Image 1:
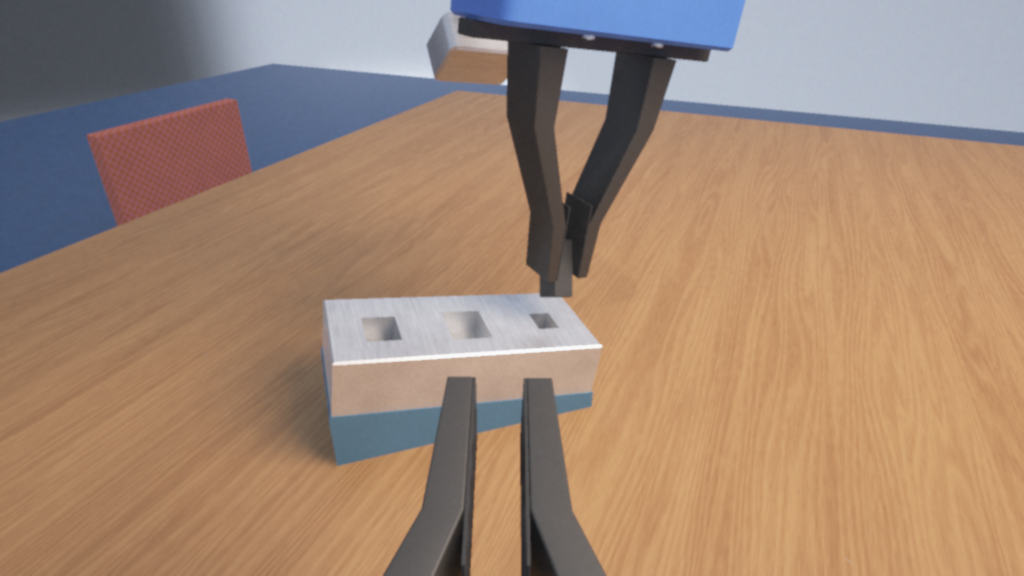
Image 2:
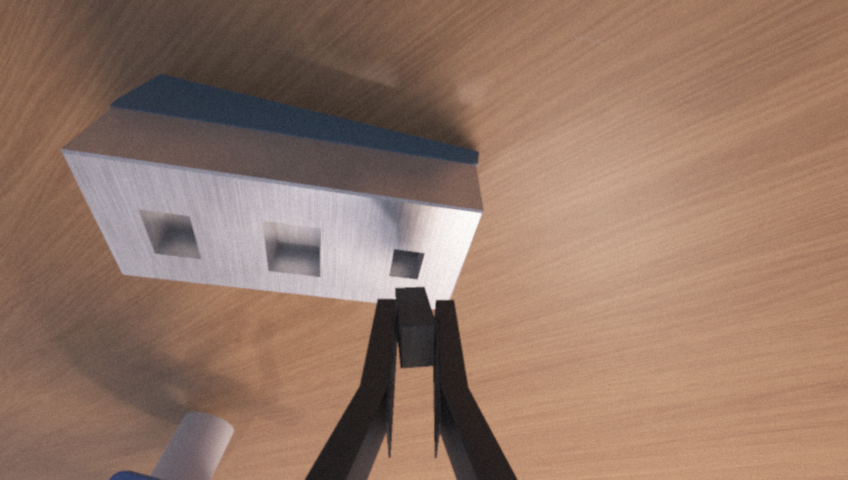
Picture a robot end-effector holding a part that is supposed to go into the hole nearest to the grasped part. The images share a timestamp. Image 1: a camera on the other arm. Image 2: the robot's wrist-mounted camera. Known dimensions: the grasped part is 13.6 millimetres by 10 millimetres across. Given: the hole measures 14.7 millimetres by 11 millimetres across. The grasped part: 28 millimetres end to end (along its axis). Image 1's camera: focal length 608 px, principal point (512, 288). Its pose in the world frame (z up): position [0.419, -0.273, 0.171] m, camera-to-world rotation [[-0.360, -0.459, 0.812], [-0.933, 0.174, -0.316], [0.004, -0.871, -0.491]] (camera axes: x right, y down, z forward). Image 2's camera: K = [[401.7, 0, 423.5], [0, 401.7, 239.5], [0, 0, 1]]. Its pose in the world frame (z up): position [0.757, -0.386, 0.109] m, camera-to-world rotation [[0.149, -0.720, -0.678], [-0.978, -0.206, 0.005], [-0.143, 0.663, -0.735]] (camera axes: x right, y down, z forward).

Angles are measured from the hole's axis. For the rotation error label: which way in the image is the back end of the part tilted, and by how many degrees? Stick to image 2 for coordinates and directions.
Right, 5.1°
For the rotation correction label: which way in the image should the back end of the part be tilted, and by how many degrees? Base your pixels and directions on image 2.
Left, 5.1°
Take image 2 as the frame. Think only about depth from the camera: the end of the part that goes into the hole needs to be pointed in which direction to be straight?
Toward the camera
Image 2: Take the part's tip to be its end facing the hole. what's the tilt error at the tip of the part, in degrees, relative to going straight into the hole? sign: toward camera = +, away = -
-28.5°
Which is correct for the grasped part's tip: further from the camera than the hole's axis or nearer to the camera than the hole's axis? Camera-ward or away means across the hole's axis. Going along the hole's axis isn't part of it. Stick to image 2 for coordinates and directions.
Further
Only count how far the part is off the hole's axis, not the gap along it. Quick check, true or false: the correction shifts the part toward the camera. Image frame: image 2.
True
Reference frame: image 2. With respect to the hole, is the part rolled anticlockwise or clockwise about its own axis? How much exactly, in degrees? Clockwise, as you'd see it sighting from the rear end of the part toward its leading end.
Anticlockwise, 9.1°
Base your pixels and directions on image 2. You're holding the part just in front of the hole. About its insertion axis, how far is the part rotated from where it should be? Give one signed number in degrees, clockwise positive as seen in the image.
-9.1°
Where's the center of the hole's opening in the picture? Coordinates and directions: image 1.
(543, 320)
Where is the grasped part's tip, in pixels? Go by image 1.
(555, 297)
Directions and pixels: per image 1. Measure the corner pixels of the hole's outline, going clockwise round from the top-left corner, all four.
(528, 313), (548, 313), (559, 328), (538, 329)
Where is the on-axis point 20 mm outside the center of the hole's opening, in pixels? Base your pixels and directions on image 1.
(550, 285)
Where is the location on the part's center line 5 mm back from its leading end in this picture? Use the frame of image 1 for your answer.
(555, 287)
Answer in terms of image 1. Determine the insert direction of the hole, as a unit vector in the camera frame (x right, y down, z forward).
[-0.15, 0.88, 0.44]
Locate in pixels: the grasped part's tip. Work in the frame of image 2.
(410, 305)
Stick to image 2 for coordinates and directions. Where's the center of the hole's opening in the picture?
(406, 264)
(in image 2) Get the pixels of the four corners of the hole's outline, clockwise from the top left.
(394, 248), (425, 252), (417, 279), (388, 276)
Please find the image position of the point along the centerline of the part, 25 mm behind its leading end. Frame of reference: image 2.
(417, 342)
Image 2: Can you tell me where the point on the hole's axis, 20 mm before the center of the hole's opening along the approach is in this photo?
(404, 310)
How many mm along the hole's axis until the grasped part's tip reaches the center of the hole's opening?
15.1 mm
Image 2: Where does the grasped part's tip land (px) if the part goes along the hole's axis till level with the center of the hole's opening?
(410, 272)
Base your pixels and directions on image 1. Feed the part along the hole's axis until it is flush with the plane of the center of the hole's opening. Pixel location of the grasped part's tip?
(550, 324)
